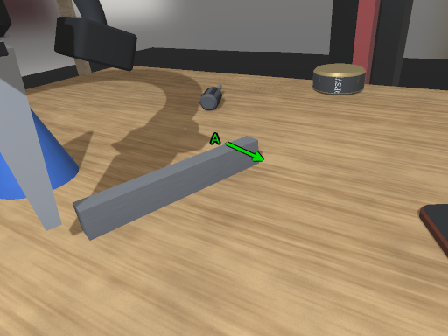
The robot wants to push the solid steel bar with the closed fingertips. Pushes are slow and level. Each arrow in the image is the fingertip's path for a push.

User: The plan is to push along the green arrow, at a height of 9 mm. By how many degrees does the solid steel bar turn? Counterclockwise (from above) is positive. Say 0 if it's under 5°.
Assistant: -16
